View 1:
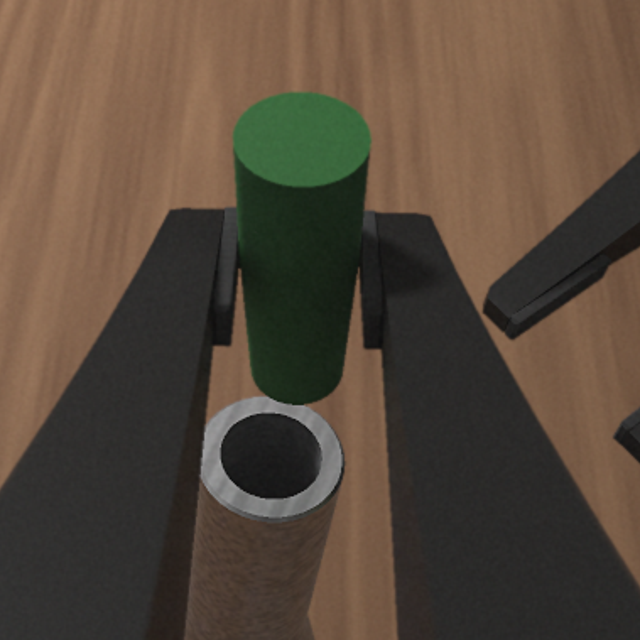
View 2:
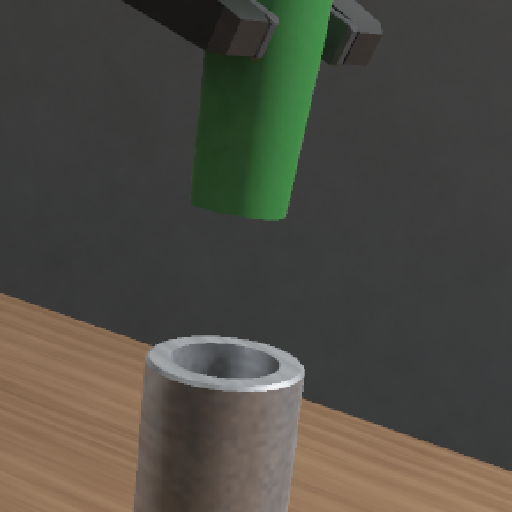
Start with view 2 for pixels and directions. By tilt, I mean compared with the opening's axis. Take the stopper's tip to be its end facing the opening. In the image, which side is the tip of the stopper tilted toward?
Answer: Left
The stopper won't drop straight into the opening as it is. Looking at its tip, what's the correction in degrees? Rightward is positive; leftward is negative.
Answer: +4°
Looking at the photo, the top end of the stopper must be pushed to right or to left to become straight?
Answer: left
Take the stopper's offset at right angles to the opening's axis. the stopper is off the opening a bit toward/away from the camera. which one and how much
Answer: toward, 1 mm
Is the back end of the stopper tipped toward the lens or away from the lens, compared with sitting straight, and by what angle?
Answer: Away from the lens, 5°
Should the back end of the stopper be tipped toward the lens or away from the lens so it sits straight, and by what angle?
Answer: Toward the lens, 5°
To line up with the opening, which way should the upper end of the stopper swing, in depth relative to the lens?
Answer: Toward the lens
